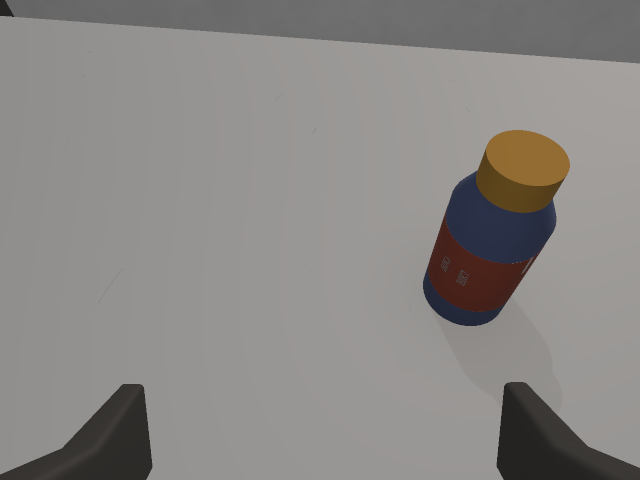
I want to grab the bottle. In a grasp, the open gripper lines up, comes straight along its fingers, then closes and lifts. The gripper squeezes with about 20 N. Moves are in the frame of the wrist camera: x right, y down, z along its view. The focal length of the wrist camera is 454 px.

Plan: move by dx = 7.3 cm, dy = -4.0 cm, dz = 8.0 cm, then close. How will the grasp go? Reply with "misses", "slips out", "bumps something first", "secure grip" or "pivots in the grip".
secure grip
